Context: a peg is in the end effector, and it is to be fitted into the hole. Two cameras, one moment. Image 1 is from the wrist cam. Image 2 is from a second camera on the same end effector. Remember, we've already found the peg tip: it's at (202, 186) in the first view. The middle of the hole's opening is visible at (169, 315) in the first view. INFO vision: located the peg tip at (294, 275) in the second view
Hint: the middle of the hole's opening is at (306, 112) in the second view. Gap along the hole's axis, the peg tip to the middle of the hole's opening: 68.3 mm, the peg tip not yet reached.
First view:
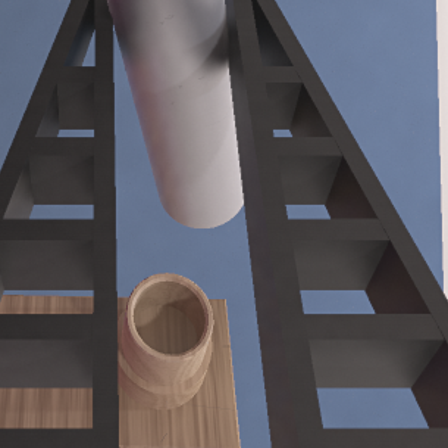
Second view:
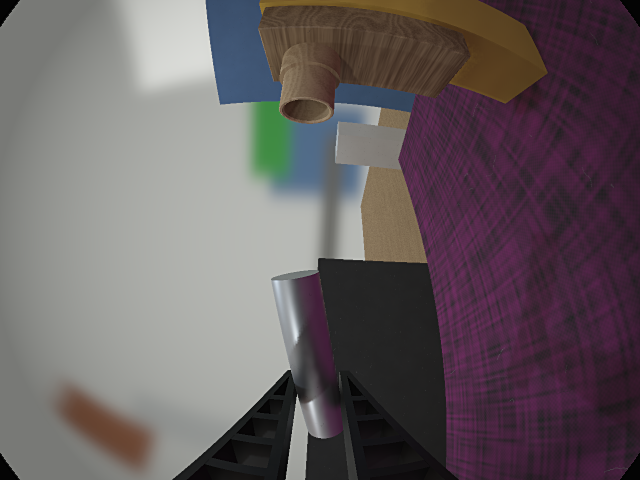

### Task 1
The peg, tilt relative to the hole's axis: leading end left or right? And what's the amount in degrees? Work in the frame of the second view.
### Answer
left, 13°

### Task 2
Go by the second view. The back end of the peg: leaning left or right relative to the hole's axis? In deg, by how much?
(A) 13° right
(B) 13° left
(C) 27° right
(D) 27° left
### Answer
A

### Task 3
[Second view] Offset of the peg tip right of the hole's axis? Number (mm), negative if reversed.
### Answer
0

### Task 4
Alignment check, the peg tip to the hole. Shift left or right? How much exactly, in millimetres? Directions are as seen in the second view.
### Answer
0 mm
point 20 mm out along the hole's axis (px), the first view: (177, 283)
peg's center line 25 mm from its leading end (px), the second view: (305, 333)
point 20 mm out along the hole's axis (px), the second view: (302, 154)
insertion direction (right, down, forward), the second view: [0.06, -1.00, -0.01]
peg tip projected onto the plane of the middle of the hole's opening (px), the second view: (306, 112)
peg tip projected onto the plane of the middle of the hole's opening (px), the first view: (169, 315)

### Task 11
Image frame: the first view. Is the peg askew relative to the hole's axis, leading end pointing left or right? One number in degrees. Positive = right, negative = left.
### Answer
+12

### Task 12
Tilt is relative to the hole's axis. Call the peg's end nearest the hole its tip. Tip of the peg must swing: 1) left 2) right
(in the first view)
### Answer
1
